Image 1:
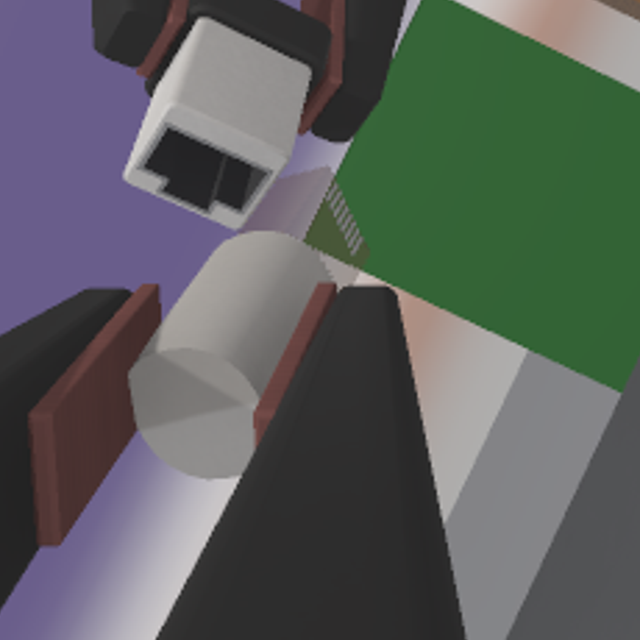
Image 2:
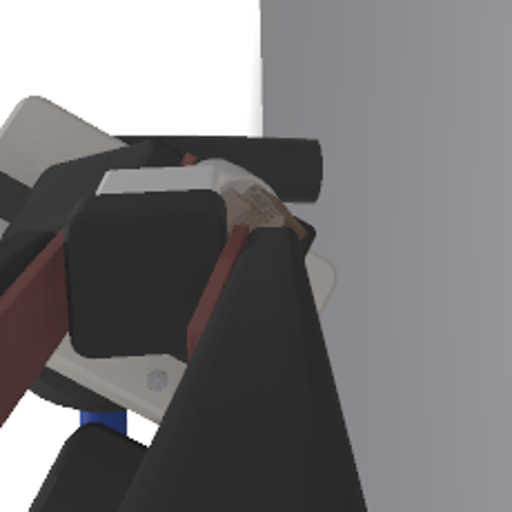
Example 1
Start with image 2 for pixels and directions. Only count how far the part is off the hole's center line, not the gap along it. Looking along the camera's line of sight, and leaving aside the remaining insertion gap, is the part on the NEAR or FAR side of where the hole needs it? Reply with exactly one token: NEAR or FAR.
FAR
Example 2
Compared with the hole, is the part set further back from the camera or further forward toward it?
Further back
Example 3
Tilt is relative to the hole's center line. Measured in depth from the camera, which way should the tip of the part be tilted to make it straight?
Away from the camera
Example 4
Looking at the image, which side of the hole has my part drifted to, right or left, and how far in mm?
Right, 13.9 mm
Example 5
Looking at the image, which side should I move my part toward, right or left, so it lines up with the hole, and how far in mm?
Left, 13.9 mm
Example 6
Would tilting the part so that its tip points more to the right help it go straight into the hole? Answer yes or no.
no
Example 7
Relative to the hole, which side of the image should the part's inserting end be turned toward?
Left
